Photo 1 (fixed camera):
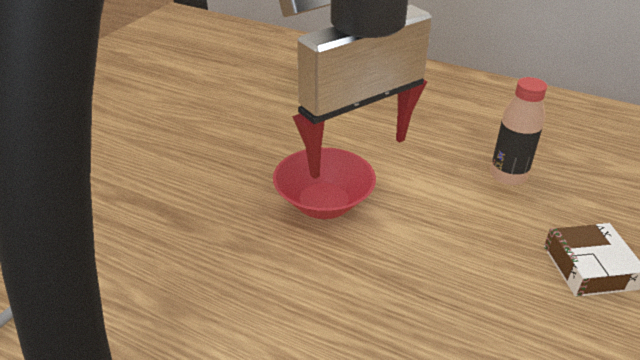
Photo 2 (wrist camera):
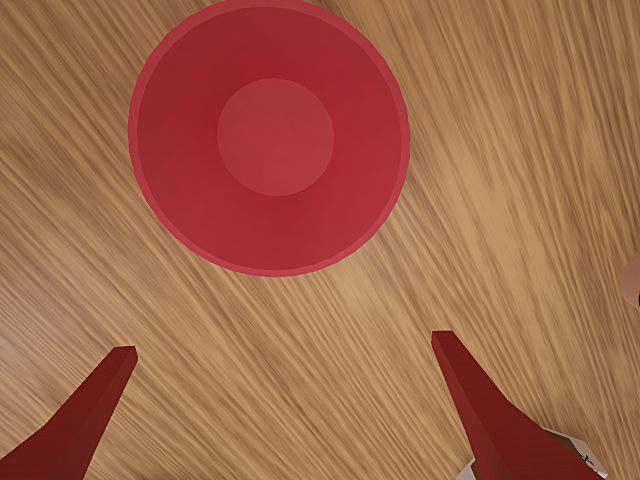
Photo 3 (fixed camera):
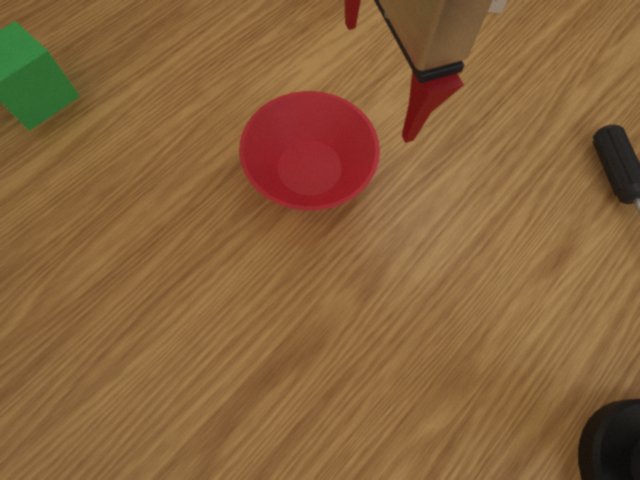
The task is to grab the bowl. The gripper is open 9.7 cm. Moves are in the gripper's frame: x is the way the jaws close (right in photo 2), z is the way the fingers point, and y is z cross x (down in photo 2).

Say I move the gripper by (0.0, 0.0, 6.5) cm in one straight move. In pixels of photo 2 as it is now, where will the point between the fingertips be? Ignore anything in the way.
(290, 256)

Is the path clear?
Yes.
